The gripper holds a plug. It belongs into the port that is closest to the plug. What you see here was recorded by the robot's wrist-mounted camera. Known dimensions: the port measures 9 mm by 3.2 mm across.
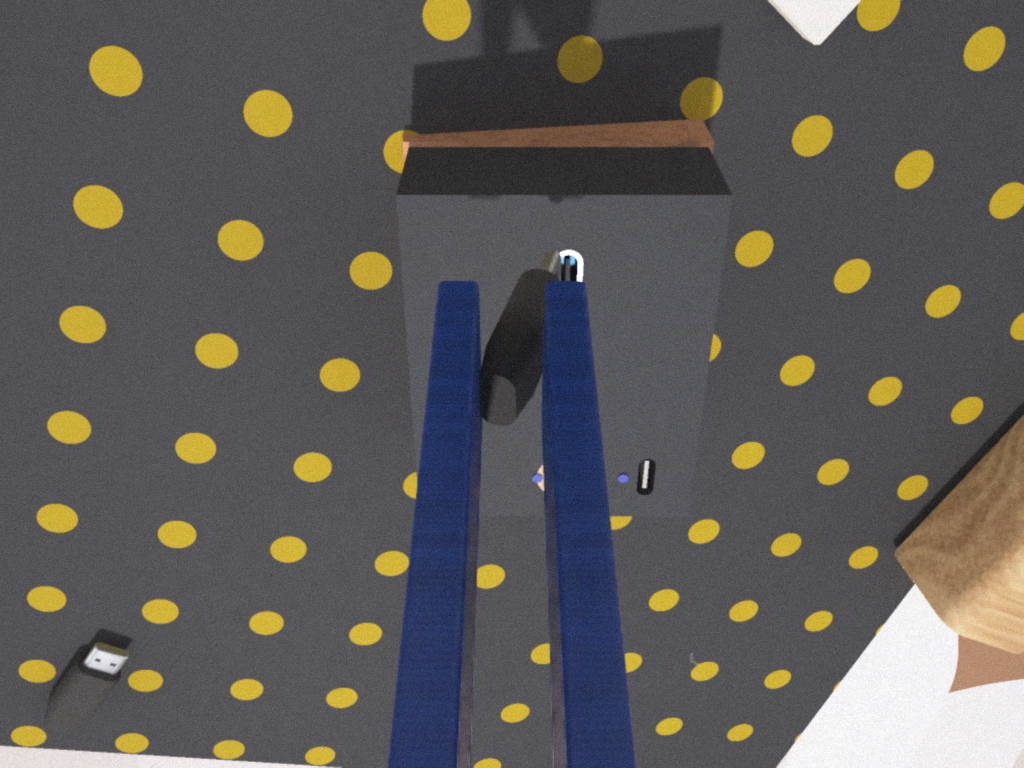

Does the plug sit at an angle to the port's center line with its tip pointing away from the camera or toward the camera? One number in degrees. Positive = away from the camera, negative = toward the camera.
-5

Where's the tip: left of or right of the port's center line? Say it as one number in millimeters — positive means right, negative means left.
-2.2

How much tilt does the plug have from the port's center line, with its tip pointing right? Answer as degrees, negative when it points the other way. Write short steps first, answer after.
Tip at (553, 272)
20 mm back along its center line: (516, 355)
If it were straight, that would be at (558, 344)
The difference has a component of 43.3 px left
At about 7.69 px/mm, that's 43.3 / 7.69 = 5.6 mm
Its rear end leans asin(5.6 / 20) = 16° that way, so its tip points right
Answer: +16

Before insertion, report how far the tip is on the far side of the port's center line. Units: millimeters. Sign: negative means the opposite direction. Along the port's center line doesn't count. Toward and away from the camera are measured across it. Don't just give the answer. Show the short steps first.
Tip at (553, 272), port at (567, 279)
Gap along the axis ≈ 16.2 mm
Pushed straight in, it lands at (549, 226)
Its miss has a component of 54.1 px toward the camera
Scale that way ≈ 5.53 px/mm
Offset = 54.1 / 5.53 = 9.8 mm
Answer: -9.8

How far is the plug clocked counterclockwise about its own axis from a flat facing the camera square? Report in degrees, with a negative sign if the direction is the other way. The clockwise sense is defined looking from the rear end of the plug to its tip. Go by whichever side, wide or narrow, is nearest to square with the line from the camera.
+19
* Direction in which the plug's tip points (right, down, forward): [0.27, -0.63, 0.73]
